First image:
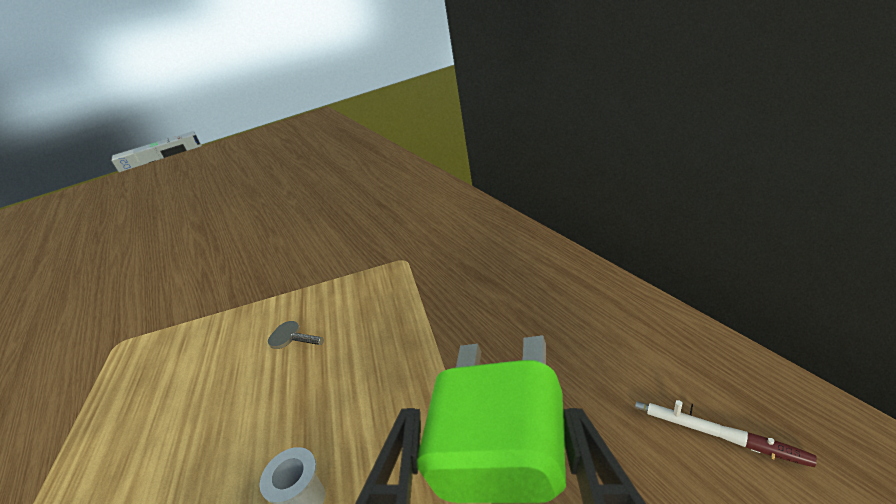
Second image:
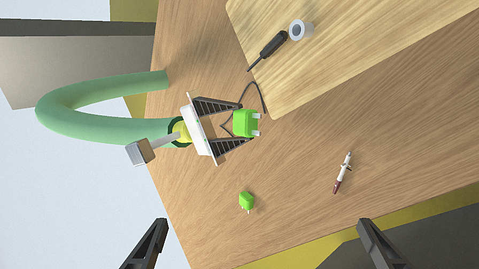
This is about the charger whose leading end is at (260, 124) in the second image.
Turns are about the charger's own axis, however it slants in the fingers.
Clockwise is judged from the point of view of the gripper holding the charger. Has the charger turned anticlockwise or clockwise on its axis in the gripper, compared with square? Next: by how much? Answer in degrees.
anticlockwise, 20°
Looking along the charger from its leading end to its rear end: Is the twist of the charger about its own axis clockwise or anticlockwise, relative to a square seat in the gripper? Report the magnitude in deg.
clockwise, 20°
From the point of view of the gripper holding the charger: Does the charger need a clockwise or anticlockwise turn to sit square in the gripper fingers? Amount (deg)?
clockwise, 20°
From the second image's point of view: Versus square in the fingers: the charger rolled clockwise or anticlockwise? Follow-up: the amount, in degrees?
clockwise, 20°
